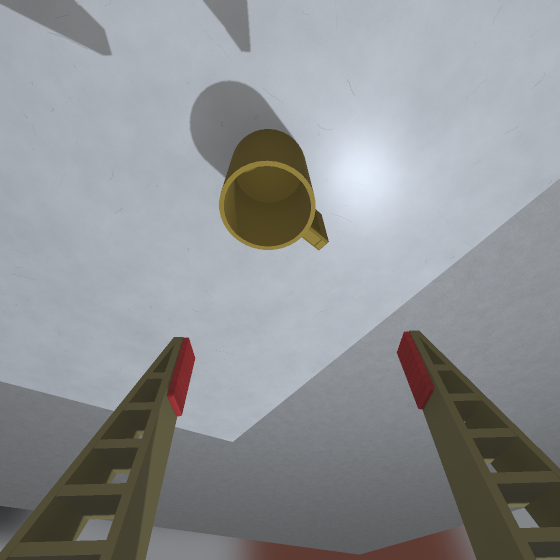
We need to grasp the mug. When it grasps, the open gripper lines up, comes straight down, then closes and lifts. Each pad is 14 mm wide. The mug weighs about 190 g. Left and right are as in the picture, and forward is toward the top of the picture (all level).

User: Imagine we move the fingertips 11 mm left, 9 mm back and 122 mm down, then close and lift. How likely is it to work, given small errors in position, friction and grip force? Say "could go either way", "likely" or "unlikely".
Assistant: unlikely

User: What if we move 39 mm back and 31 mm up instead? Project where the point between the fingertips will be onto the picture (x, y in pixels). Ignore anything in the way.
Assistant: [297, 465]

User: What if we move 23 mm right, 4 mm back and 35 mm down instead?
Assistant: [335, 294]
